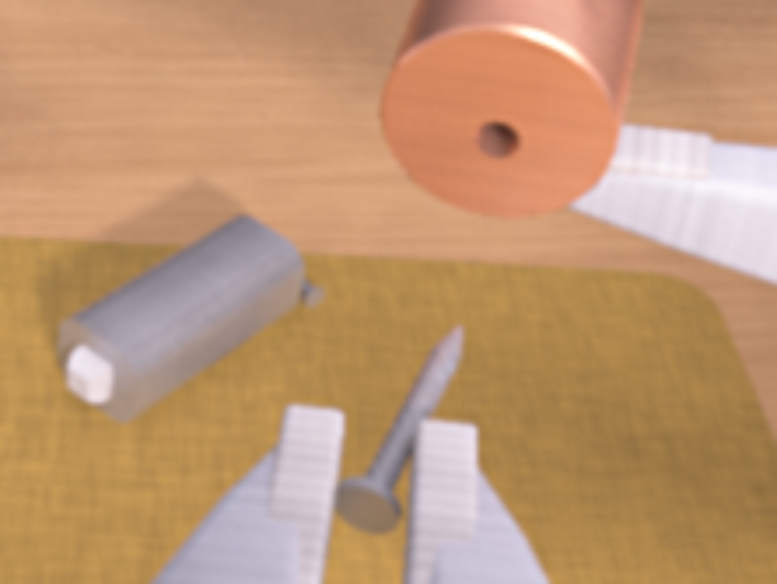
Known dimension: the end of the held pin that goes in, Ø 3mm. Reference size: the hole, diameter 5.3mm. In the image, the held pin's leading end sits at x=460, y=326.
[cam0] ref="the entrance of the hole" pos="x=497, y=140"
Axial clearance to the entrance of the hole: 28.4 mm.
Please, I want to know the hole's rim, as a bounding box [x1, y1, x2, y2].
[474, 121, 520, 158]

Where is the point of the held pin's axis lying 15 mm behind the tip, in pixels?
x=408, y=426

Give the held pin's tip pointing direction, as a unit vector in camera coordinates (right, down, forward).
[0.41, -0.69, 0.60]

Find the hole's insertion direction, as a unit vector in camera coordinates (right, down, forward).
[0.26, -0.76, 0.59]

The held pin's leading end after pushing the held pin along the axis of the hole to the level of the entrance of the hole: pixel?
x=507, y=149

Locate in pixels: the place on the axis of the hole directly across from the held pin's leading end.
x=448, y=317

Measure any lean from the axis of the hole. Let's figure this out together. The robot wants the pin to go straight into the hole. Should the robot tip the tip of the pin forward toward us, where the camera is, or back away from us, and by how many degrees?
Forward toward us, 2 degrees.

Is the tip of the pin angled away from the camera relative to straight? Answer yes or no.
yes

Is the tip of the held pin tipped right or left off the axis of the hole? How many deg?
9° right
